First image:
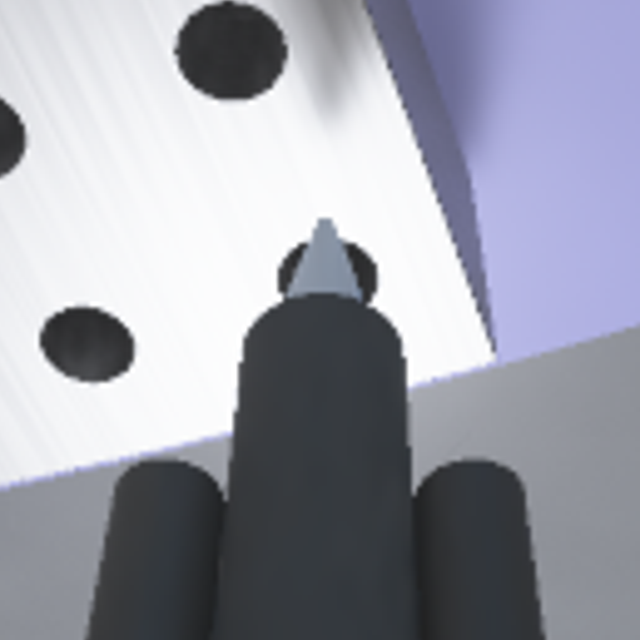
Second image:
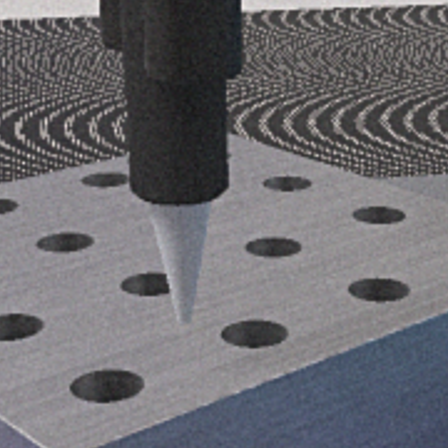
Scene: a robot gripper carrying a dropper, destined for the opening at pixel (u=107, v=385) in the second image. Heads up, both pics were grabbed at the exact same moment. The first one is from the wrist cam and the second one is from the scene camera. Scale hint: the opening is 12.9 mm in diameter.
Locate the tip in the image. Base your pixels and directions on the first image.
(325, 225)
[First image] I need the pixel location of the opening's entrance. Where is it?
(328, 279)
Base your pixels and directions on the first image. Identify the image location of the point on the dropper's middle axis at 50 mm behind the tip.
(318, 546)
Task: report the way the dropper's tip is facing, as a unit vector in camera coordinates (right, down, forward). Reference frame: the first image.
[0.02, -0.45, 0.89]
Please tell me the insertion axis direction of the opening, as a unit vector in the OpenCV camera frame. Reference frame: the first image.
[0.02, -0.45, 0.89]
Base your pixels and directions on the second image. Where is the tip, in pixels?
(184, 321)
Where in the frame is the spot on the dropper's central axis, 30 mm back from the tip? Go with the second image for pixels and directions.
(178, 153)
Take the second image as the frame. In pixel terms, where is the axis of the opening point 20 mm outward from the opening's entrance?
(100, 278)
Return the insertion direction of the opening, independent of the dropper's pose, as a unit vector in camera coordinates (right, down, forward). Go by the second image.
[0.00, 0.91, 0.42]
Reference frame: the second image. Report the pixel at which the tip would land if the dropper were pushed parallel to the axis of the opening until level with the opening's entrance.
(186, 371)
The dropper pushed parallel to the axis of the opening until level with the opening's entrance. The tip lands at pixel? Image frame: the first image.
(326, 181)
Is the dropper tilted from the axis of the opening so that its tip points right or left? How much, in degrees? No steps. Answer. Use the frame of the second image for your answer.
0.0 deg
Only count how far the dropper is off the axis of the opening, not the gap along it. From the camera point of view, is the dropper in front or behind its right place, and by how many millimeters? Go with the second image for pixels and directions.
Behind, 4 mm
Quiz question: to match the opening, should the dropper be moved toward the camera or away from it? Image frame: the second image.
Toward it
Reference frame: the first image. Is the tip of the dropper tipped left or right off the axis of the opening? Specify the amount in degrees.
left, 0.1 deg
